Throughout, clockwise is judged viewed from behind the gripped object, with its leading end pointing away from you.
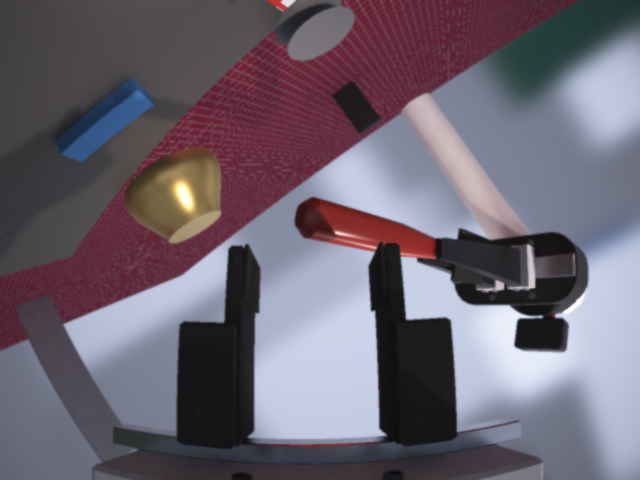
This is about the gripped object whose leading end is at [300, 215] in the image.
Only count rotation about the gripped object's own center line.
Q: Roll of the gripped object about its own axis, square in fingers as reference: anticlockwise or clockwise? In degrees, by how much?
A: anticlockwise, 12°
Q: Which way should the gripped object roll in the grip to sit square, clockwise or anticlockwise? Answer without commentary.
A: clockwise
